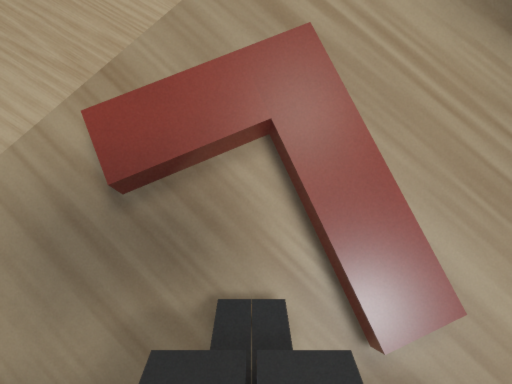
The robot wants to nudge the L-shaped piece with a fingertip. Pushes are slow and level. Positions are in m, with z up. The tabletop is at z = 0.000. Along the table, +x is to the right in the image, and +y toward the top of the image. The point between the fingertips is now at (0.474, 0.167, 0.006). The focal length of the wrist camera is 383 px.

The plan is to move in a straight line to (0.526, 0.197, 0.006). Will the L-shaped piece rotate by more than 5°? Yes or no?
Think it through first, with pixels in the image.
The push goes from (251, 321) to (423, 217).
In the image, it goes mostly right.
The center of mass is at (283, 158).
The push's line passes below the center of mass.
Pushing right, below the center of mass, turns it counterclockwise.
Answer: Yes
